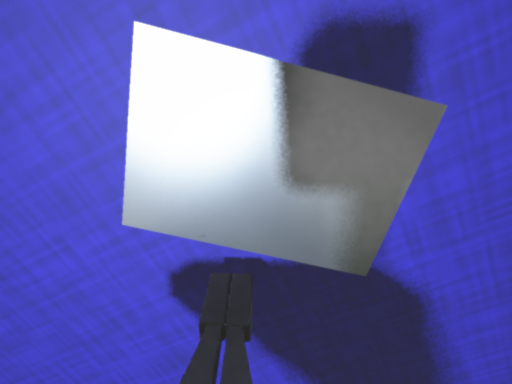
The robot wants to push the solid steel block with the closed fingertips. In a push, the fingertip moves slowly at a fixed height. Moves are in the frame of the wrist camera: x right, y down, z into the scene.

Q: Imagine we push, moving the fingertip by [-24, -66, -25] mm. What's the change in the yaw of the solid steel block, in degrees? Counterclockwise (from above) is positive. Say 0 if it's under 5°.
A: -39

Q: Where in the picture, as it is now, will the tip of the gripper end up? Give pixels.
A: [152, 106]

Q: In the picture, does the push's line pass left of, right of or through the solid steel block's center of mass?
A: Left of it

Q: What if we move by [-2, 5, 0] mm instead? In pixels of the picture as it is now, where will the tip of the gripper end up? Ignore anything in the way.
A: [227, 292]

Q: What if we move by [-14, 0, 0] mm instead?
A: [198, 280]
